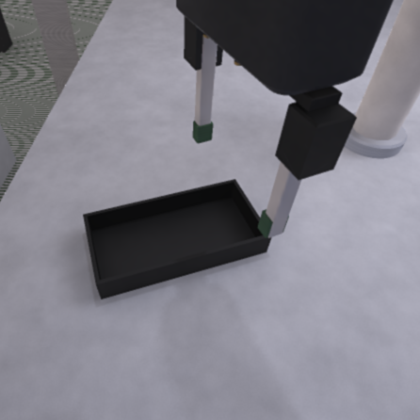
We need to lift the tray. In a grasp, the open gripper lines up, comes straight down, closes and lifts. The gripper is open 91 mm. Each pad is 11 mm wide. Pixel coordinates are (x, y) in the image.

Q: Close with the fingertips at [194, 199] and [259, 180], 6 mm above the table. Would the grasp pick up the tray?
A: No
